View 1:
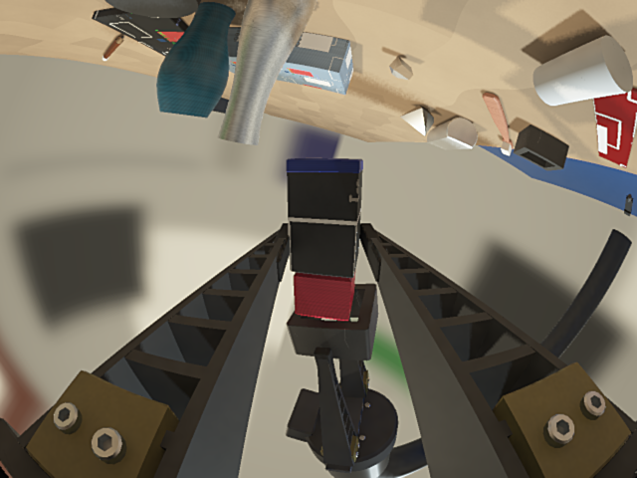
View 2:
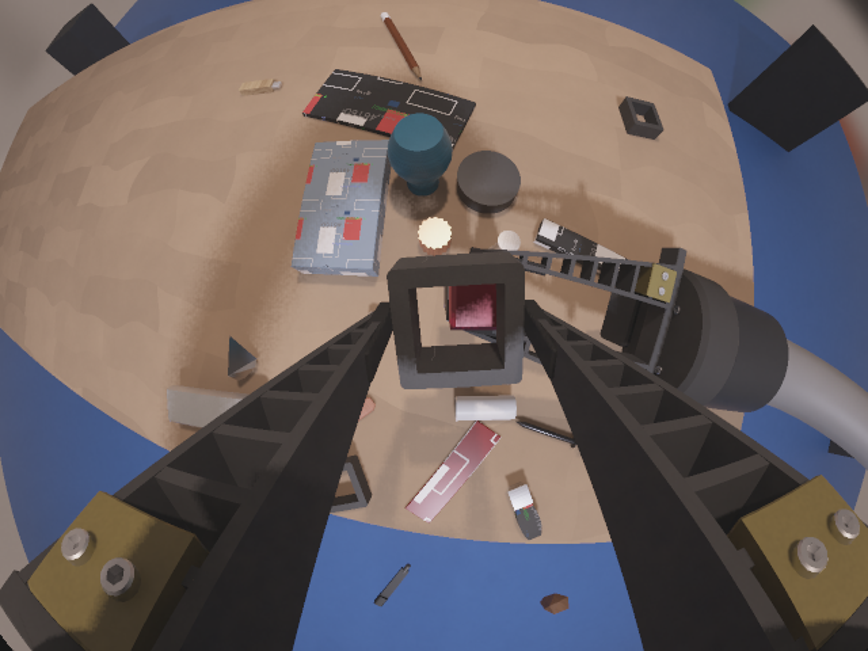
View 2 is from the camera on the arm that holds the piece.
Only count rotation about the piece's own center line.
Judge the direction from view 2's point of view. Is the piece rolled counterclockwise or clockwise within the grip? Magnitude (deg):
counterclockwise, 2 degrees
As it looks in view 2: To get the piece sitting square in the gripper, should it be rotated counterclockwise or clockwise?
clockwise
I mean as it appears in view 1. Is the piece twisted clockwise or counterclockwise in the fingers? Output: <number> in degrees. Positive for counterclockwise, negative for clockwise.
-2
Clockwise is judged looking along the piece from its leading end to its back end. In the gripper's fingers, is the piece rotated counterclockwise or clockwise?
clockwise
